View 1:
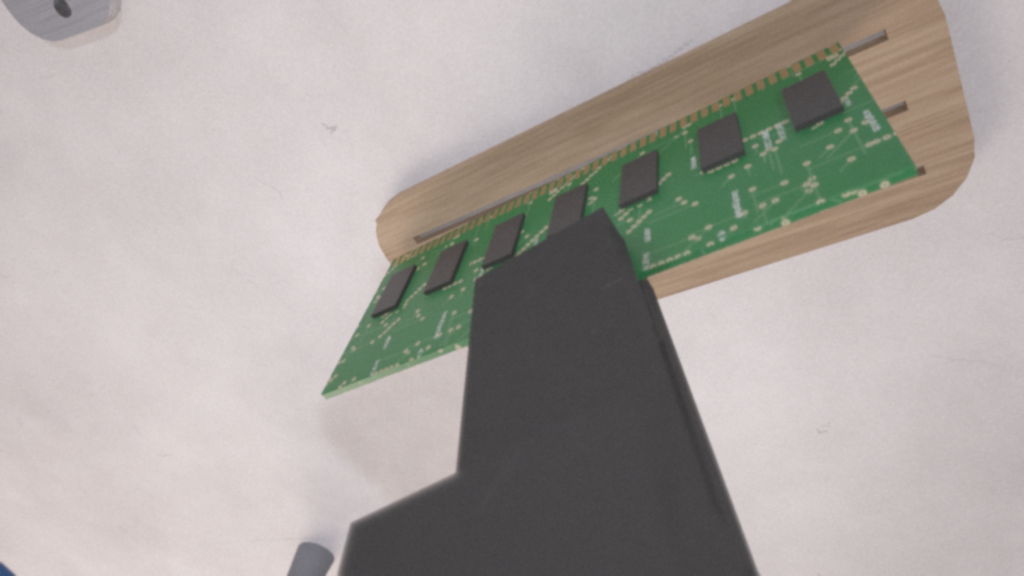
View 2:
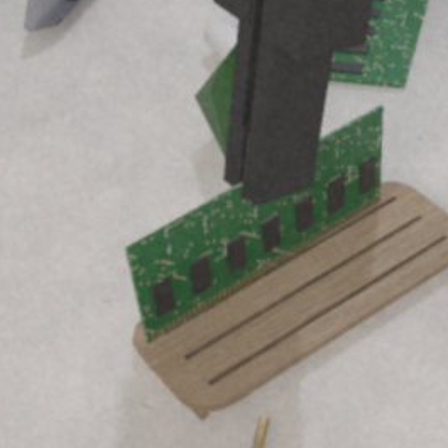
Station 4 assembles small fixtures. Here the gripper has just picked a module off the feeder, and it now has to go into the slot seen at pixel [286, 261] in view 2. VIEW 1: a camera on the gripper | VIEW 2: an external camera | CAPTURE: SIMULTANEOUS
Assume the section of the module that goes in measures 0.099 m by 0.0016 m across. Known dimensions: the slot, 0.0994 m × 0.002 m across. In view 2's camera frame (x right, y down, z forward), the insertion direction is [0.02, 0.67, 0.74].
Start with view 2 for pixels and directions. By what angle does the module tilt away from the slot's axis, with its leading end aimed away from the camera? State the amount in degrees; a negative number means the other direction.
1.5
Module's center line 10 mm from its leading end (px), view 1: [573, 198]

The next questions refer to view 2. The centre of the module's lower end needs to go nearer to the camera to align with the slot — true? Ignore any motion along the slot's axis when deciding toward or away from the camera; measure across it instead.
No

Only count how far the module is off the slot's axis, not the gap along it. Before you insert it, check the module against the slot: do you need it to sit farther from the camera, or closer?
Farther
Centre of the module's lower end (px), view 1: [578, 172]
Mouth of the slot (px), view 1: [609, 155]
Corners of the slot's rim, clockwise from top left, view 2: [166, 328], [390, 198], [393, 201], [170, 332]

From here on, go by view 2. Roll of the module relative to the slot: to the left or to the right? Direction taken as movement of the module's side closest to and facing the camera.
Right

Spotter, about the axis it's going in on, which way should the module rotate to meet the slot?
Clockwise

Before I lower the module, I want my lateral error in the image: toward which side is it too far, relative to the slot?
The left.

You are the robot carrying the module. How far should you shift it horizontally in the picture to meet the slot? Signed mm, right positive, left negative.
+5.6 mm
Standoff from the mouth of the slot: 0.16 cm

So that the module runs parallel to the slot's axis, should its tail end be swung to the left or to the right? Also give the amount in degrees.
1.7° left

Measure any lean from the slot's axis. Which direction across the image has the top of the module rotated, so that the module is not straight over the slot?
Right
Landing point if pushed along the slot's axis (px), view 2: [270, 270]
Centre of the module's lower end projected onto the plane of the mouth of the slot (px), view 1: [579, 168]
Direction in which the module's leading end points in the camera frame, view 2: [-0.01, 0.66, 0.75]
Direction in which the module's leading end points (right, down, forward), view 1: [0.18, -0.62, 0.77]
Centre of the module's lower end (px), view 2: [270, 267]
